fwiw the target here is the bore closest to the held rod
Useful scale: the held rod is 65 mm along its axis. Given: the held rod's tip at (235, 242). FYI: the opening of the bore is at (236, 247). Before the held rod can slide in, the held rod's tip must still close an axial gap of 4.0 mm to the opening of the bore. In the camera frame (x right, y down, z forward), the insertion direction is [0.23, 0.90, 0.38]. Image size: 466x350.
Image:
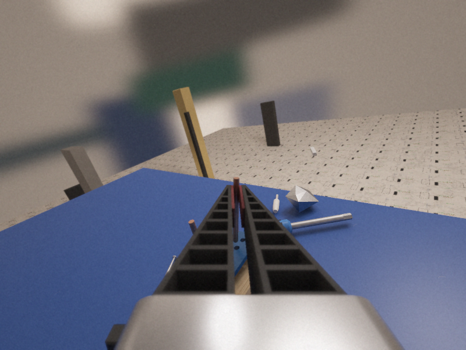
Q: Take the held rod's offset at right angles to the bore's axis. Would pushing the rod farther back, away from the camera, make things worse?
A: Yes

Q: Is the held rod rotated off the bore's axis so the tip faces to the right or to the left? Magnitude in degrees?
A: left, 14°

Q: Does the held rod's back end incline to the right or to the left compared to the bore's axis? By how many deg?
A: right, 14°
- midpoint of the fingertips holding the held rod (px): (236, 193)
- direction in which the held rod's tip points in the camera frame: [0.00, 0.94, 0.34]
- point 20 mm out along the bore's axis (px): (232, 230)
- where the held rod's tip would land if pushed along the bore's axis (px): (236, 245)
